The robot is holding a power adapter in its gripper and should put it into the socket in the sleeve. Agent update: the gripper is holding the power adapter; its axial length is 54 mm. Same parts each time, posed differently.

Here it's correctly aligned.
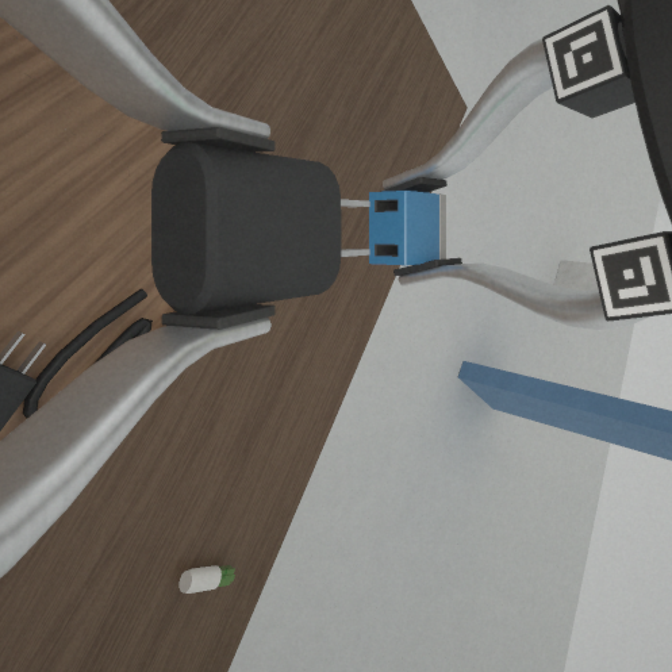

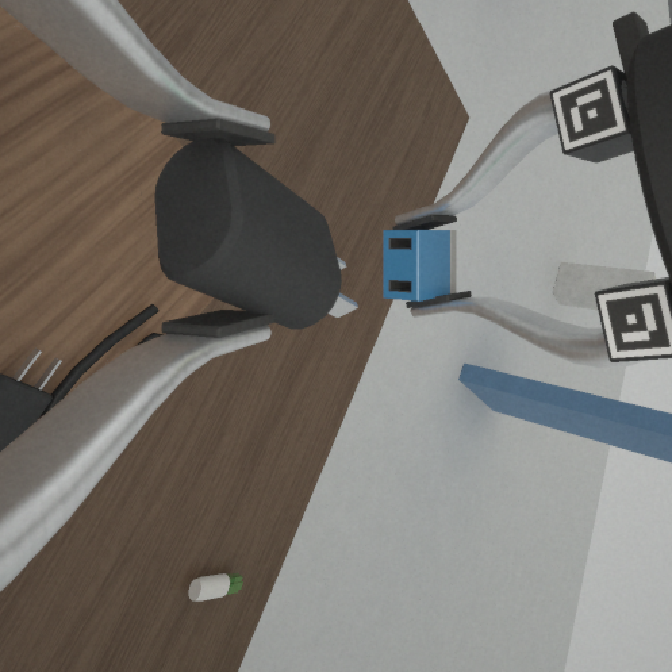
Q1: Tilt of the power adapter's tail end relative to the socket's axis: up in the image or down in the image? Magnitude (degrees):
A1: Up, 22°
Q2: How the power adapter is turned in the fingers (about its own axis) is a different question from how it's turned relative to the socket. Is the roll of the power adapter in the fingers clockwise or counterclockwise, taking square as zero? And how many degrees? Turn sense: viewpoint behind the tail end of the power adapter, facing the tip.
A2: Counterclockwise, 30°
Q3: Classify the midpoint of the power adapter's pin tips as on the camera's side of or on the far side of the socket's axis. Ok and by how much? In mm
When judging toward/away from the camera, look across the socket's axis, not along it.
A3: Far side, 3.6 mm
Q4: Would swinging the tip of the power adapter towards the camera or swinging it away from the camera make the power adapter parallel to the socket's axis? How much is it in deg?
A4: Towards, 10°
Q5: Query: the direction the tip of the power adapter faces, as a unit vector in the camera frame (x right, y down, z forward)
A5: [0.41, 0.40, 0.82]

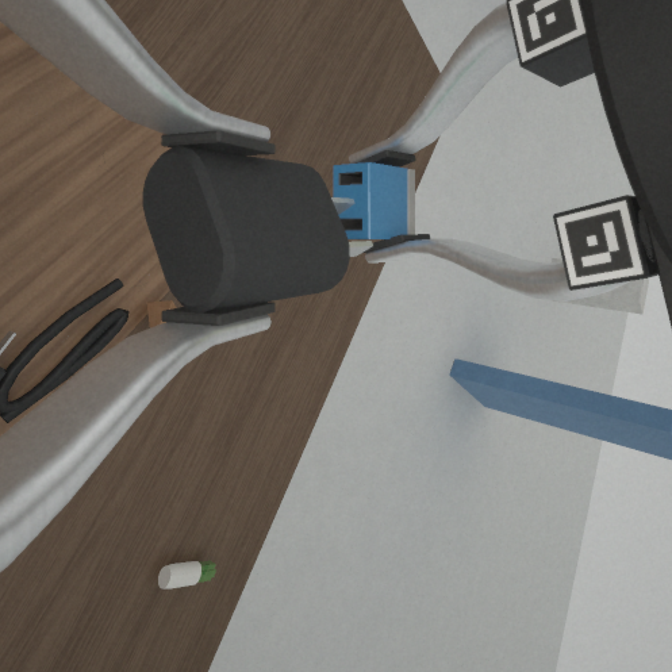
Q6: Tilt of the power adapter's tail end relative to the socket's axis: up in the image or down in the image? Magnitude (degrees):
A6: 0°
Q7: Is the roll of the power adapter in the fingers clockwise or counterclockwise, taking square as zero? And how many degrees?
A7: Counterclockwise, 27°
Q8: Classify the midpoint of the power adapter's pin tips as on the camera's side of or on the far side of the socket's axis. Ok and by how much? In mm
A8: Camera's side, 4.1 mm
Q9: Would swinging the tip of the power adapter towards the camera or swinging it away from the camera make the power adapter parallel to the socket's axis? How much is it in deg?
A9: Towards, 2°
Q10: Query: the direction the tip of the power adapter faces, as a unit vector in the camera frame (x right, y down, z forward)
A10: [0.50, -0.01, 0.87]
